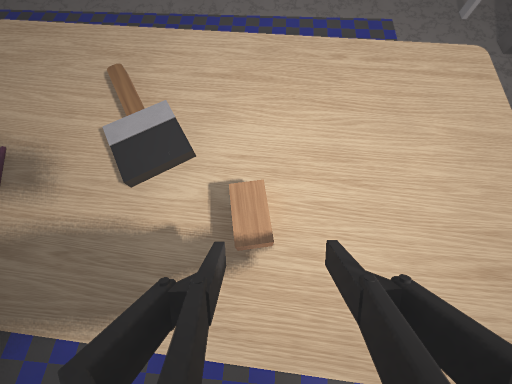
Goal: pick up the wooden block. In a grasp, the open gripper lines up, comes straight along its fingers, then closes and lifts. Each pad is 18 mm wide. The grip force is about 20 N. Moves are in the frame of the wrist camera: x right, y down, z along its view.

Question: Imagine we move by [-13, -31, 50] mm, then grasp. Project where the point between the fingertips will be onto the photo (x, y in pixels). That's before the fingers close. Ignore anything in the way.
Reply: [255, 201]

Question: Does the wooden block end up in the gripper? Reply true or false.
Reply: true

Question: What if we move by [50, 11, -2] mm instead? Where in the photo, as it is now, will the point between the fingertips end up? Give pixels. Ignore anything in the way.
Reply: [354, 272]

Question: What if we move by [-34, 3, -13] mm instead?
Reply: [218, 265]

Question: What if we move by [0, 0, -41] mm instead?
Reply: [283, 279]

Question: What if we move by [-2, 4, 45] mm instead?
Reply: [267, 243]
